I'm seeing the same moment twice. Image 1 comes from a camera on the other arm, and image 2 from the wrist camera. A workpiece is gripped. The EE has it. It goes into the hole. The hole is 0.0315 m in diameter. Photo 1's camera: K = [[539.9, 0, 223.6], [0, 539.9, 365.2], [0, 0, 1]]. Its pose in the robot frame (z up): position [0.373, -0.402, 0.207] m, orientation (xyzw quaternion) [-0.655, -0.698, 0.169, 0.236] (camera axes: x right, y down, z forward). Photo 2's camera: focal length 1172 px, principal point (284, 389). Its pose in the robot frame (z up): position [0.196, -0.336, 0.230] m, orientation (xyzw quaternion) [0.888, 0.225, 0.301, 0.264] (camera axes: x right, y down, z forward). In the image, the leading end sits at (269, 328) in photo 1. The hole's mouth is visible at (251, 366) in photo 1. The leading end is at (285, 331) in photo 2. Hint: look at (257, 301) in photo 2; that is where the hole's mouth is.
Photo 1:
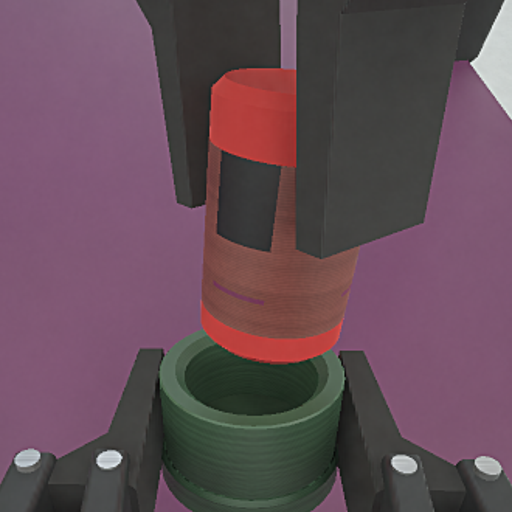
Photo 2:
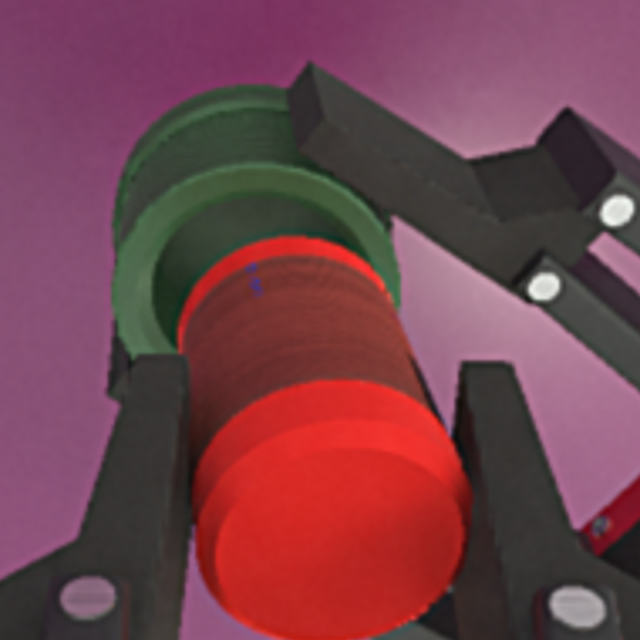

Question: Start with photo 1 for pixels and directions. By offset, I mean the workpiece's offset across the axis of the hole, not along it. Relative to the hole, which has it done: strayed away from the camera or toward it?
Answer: toward
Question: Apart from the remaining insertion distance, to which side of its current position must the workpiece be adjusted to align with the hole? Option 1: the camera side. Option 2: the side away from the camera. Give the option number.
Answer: 2
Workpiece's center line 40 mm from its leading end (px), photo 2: (328, 503)
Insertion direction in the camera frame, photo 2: [-0.05, -0.55, 0.83]
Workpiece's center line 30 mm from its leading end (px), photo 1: (288, 191)
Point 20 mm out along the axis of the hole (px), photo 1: (253, 289)
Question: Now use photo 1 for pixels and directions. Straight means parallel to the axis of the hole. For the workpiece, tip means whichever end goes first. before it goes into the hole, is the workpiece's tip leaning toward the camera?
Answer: no
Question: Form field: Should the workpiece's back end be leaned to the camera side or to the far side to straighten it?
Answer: The back end should be leaned 2° to the far side.
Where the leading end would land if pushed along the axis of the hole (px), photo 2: (282, 290)
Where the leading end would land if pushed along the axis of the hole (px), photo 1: (266, 371)
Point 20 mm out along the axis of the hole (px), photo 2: (261, 374)
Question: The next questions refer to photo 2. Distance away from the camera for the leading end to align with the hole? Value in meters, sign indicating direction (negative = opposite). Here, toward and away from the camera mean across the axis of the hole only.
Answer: 0.0014
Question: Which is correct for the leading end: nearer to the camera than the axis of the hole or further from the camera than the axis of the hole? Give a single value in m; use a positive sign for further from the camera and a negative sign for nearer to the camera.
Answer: -0.0014
